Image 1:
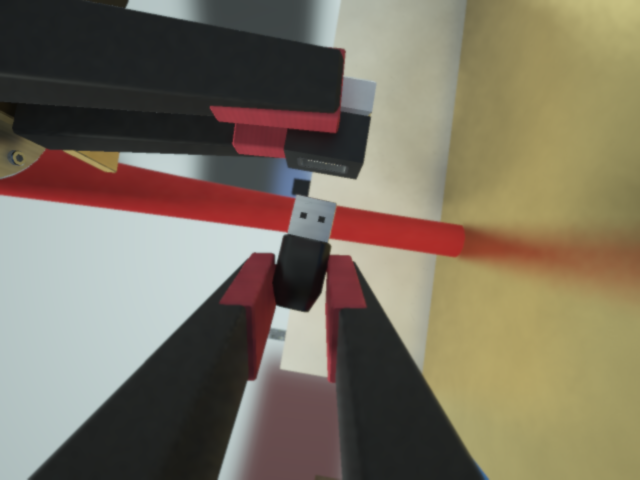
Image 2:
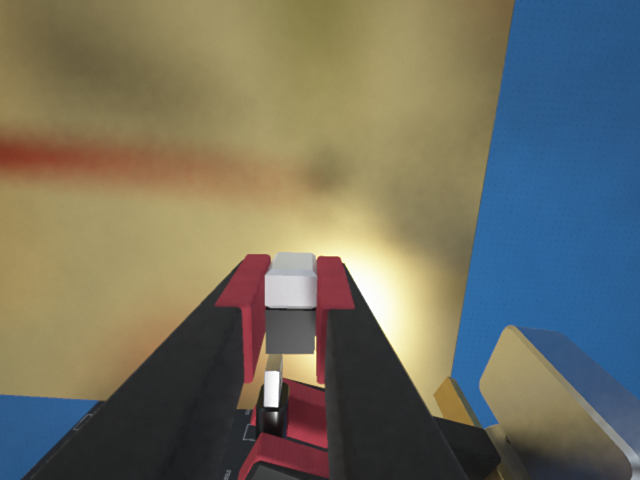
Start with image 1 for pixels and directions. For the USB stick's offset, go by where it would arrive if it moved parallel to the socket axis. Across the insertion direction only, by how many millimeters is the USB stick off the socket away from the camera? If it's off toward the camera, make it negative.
+5.5 mm

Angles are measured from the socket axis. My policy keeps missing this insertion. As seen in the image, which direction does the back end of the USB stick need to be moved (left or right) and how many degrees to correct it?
Right, 3 degrees

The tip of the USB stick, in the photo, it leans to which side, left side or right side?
right
